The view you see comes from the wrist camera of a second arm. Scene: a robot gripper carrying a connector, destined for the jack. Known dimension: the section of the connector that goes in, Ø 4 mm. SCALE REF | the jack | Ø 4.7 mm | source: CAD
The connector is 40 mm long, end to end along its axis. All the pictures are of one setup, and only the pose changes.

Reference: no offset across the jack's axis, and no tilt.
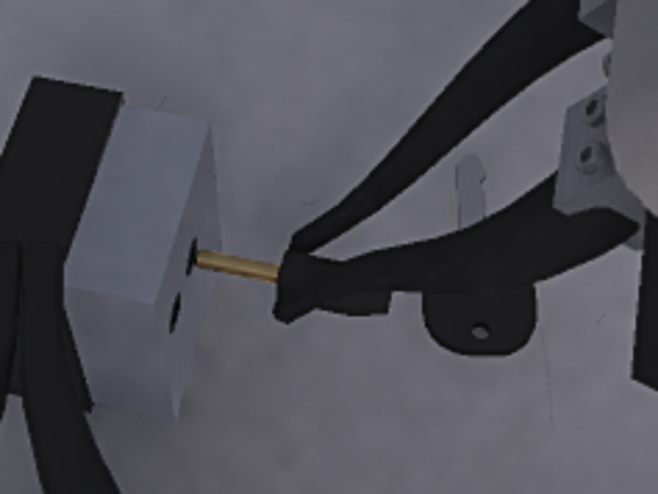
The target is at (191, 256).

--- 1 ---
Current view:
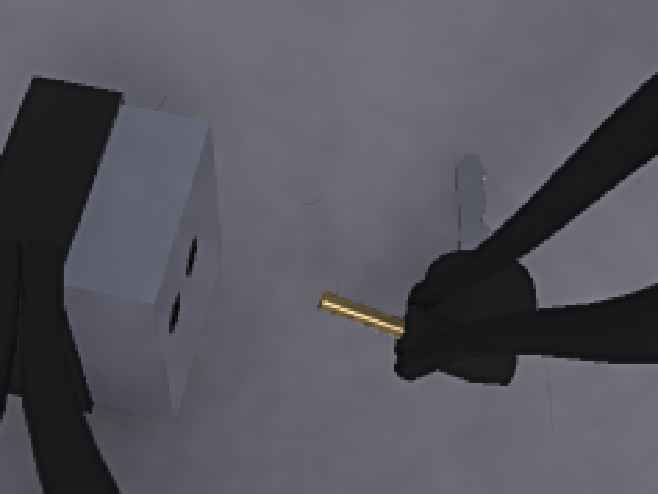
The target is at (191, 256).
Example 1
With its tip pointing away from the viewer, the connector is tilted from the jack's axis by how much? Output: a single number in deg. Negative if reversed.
-14
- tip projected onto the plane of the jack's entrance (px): (183, 270)
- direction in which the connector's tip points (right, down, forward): [-0.94, -0.34, -0.01]
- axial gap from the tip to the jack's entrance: 27.9 mm

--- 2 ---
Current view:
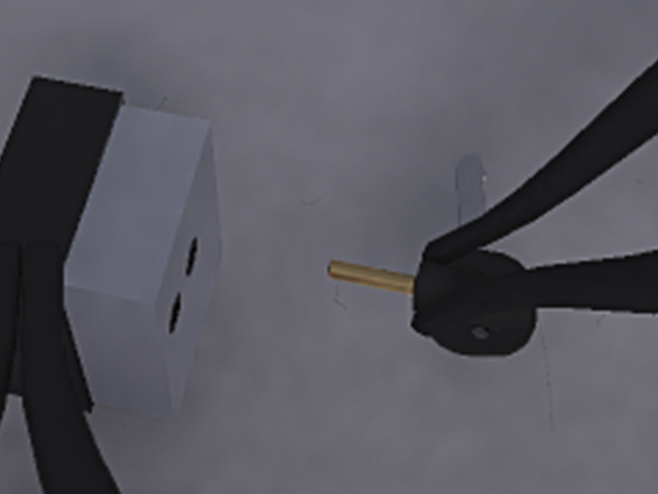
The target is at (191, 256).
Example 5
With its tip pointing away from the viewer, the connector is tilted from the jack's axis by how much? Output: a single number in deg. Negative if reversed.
4
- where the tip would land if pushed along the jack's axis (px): (194, 241)
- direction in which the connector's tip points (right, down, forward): [-0.95, -0.16, 0.27]
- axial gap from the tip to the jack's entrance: 28.2 mm

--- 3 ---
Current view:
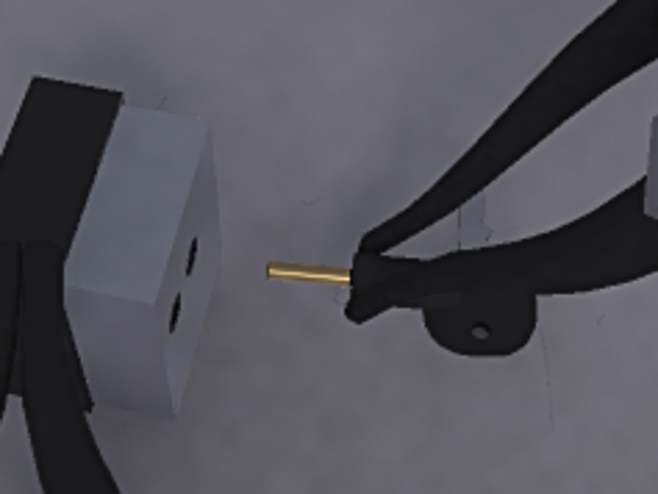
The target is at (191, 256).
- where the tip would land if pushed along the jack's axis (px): (200, 256)
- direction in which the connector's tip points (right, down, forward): [-0.99, -0.08, 0.09]
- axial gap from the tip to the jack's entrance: 14.6 mm

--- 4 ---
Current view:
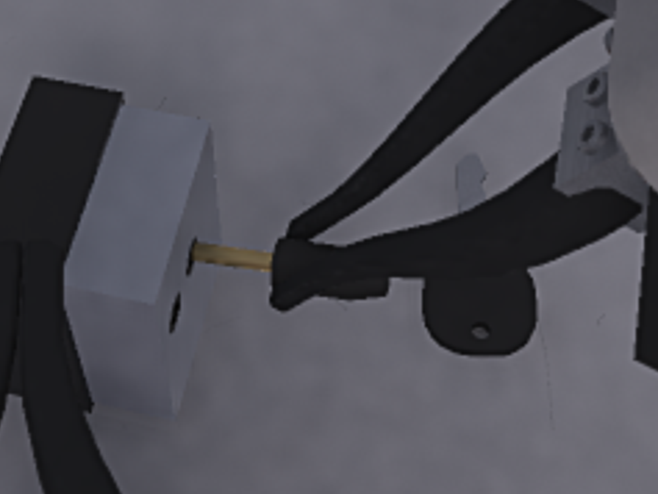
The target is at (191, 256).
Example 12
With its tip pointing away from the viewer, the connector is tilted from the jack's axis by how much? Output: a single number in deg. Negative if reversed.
7
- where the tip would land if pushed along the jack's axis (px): (191, 250)
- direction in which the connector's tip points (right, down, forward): [-0.94, -0.09, 0.32]
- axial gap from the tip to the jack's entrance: 0.3 mm

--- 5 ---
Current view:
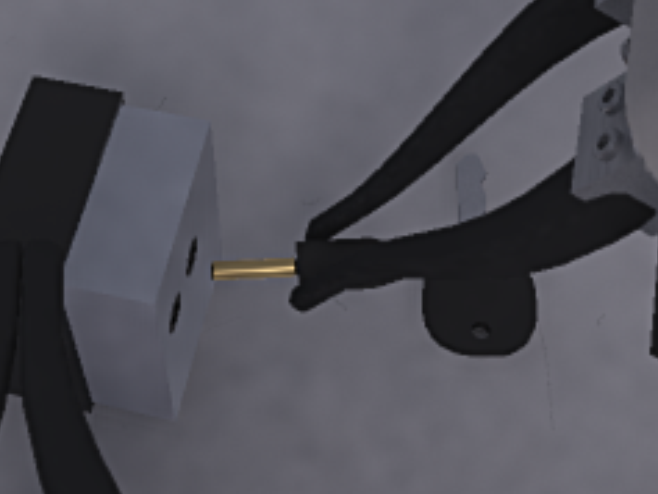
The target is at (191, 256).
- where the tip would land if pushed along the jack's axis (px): (192, 267)
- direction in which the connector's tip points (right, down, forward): [-1.00, 0.06, 0.06]
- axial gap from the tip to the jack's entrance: 4.0 mm

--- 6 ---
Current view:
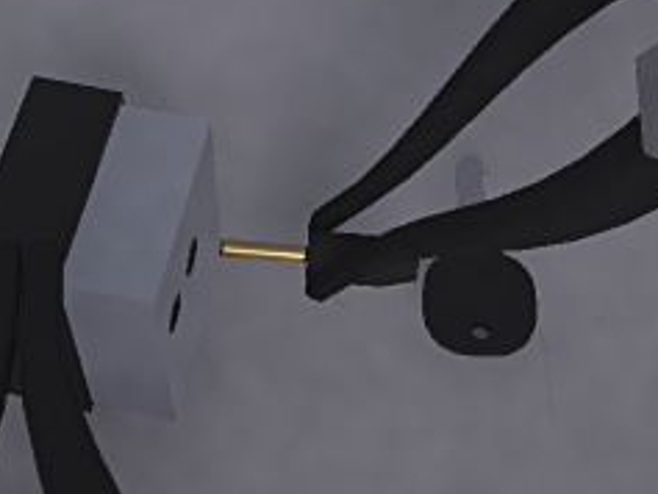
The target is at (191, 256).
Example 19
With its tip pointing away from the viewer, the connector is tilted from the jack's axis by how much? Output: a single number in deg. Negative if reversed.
-7
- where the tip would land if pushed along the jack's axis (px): (195, 242)
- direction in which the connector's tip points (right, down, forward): [-0.99, -0.07, 0.08]
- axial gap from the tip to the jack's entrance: 5.3 mm
